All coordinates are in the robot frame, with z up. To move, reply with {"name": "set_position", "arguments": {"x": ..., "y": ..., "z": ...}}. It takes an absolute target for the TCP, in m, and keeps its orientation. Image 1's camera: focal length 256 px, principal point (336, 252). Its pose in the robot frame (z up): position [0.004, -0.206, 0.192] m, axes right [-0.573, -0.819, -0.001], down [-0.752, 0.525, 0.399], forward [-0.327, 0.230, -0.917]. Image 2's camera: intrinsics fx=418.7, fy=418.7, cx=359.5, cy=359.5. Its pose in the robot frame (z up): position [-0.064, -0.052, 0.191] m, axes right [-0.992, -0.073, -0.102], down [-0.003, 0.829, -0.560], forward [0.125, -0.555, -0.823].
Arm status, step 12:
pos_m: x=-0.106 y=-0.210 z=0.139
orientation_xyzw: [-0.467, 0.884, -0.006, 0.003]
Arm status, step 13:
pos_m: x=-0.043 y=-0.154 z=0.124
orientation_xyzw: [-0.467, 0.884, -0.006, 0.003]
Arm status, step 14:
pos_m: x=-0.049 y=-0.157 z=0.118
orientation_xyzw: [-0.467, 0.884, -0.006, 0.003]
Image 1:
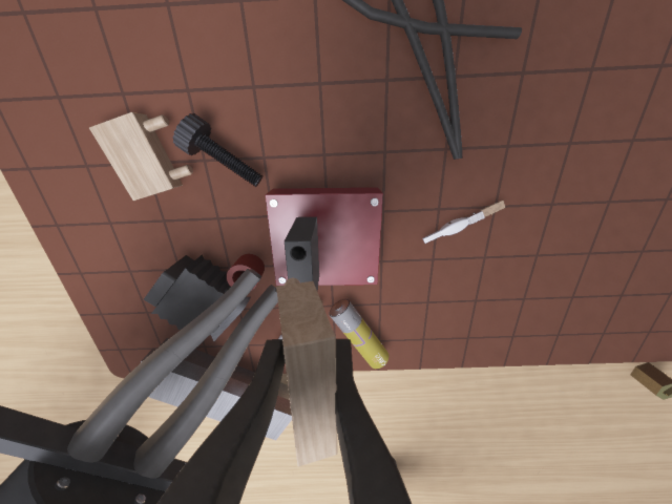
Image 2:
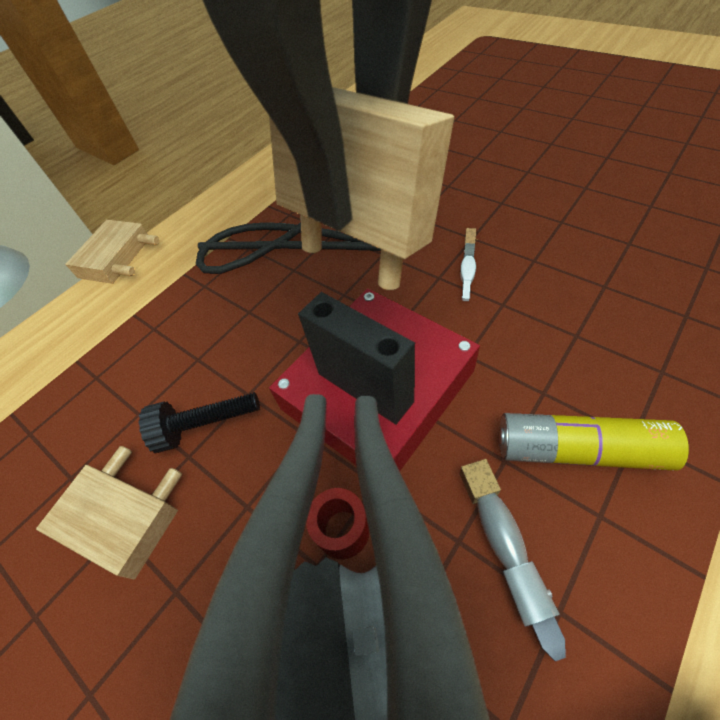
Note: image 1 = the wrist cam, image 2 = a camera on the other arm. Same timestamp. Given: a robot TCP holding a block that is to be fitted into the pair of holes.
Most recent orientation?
[-0.467, 0.884, -0.006, 0.003]

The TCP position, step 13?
x=-0.043 y=-0.154 z=0.124

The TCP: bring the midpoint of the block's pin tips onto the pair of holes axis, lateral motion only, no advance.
{"name": "set_position", "arguments": {"x": -0.047, "y": -0.156, "z": 0.118}}

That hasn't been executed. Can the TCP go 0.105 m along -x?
{"name": "set_position", "arguments": {"x": -0.154, "y": -0.157, "z": 0.118}}
